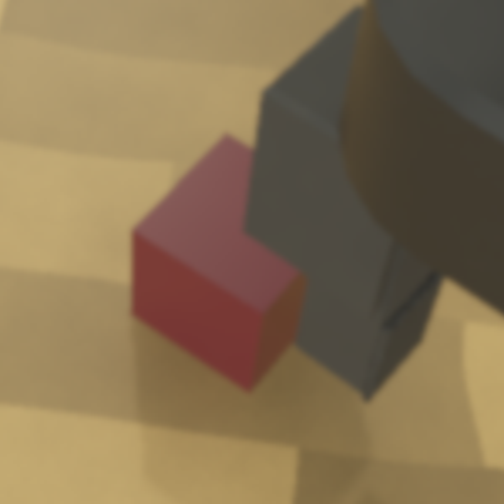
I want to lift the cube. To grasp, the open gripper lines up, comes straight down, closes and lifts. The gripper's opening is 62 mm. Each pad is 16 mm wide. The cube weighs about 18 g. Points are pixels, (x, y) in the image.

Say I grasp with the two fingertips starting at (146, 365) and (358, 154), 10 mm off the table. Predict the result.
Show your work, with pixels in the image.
Way in: clear.
The fingers overlap it by 17 mm from their tips.
Width at the pads: 26 mm
Once gripped, the pads press on it head-on.
Weight: about 18 g
Center of mass: (237, 263), 0 mm horizontally from the middle of where it's gripped
The pads can hold that.
Answer: It's held firmly, and lifts cleanly.
